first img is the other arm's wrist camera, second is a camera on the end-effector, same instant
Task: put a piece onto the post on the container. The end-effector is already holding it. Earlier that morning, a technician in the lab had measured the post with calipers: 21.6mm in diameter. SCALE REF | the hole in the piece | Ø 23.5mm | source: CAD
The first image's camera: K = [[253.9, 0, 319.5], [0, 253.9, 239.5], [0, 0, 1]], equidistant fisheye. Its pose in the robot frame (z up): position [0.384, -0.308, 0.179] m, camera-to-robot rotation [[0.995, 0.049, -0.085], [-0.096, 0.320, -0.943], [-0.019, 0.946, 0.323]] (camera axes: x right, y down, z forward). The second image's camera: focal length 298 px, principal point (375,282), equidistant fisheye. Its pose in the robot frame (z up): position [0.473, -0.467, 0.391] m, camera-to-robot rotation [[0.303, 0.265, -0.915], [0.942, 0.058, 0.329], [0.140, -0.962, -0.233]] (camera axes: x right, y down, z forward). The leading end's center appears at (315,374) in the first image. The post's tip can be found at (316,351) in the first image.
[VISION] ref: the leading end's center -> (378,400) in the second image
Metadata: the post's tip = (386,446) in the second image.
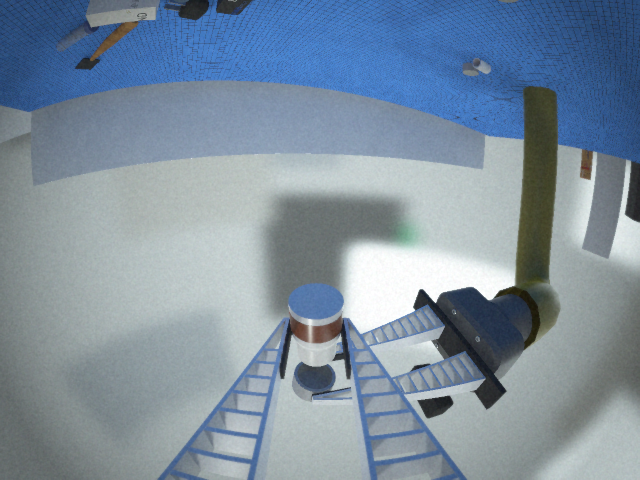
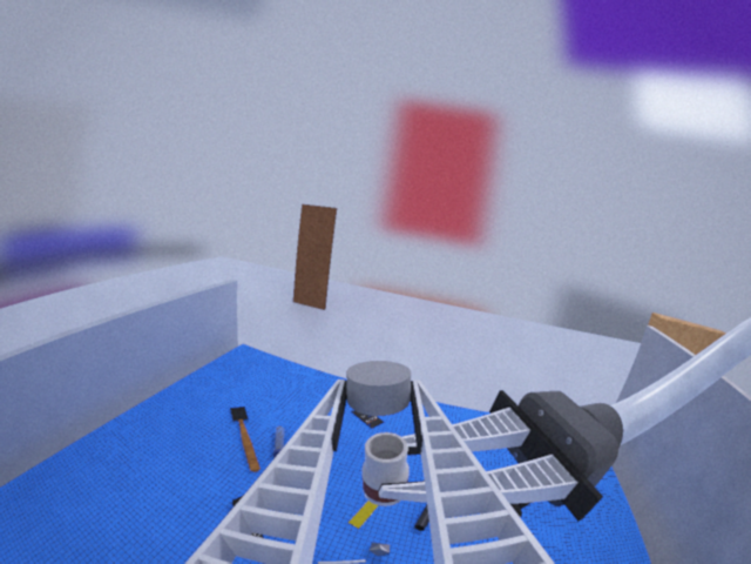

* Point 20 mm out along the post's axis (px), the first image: (316,370)
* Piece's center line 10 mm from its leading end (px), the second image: (378,380)
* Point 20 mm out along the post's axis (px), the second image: (386,418)
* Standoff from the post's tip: 31 mm
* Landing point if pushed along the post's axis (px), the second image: (378,446)
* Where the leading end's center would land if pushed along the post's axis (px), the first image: (314,346)
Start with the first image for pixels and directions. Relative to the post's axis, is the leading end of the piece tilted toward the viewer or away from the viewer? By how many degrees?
2 deg away
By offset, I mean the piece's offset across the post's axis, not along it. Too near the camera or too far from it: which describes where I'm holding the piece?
Too far from it.
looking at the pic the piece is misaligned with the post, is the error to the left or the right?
to the left
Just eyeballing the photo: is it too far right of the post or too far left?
It's too far left.
